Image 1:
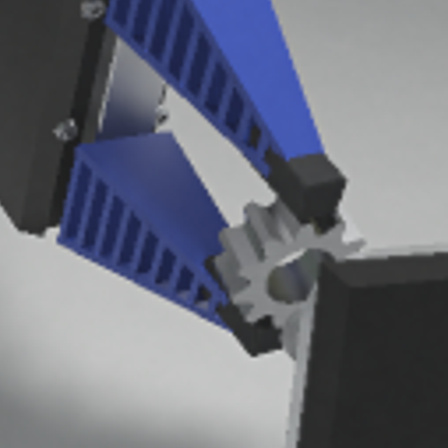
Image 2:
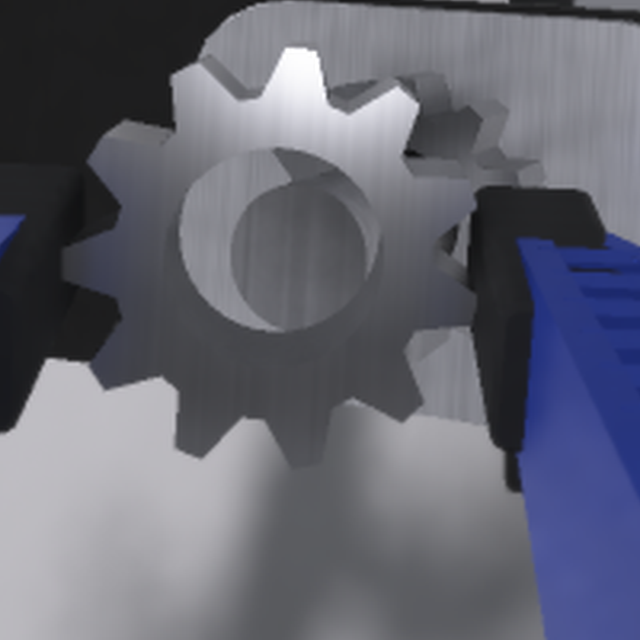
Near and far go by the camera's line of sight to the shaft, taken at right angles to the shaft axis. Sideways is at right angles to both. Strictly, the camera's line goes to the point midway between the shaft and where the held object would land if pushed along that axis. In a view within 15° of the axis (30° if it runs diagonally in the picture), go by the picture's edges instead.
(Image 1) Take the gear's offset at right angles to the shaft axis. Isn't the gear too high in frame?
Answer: Yes

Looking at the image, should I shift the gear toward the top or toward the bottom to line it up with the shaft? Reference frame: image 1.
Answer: Shift it toward the bottom of the image.

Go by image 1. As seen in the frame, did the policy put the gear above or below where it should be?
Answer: Above

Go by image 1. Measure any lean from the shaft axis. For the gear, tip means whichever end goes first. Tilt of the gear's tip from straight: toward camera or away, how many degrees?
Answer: Away, 14°

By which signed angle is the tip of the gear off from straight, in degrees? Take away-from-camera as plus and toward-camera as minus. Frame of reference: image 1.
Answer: +14°

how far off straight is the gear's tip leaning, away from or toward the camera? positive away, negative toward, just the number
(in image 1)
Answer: +14°

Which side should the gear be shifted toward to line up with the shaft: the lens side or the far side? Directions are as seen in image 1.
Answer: the lens side

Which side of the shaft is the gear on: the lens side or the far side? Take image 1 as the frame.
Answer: the far side

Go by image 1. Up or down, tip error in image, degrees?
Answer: Down 15°

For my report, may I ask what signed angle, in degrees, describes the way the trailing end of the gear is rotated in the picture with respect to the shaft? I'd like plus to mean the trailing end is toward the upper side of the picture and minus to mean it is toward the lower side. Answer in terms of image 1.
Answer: +15°

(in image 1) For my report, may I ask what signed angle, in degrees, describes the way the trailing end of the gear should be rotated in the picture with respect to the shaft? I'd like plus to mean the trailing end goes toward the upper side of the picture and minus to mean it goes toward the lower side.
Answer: -15°
